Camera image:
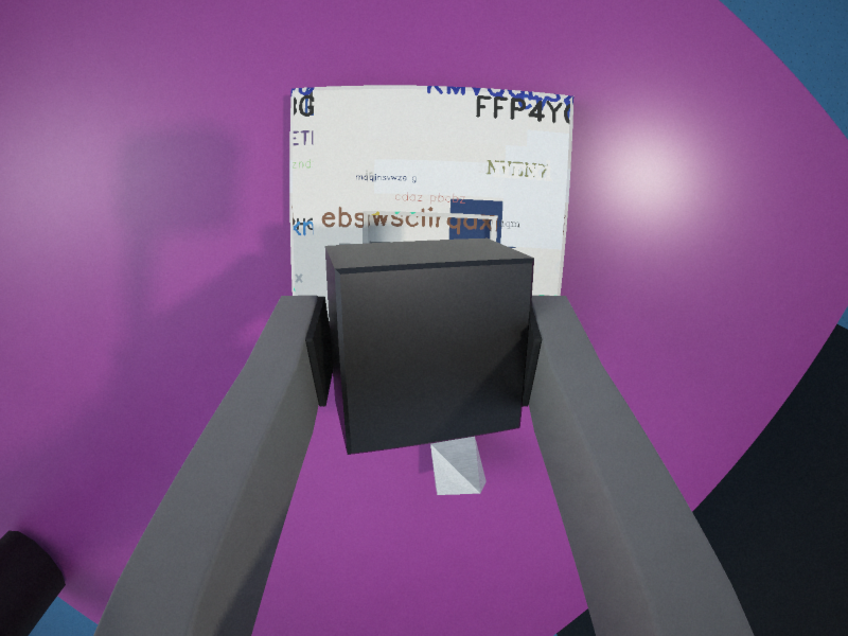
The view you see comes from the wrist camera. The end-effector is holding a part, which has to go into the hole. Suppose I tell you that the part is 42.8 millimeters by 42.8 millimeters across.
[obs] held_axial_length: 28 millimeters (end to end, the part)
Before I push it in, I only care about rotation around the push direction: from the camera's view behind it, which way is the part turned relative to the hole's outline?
Counterclockwise
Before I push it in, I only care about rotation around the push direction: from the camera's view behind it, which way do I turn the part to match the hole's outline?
Clockwise
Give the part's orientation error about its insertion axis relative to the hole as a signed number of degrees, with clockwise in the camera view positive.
-2°
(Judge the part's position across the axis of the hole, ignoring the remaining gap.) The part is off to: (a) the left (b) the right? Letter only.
a
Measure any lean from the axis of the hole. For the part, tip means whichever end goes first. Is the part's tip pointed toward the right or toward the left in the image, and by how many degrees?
Toward the left, 18°
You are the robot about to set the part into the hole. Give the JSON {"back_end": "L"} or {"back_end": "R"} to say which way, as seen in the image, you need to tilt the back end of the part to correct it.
{"back_end": "L"}
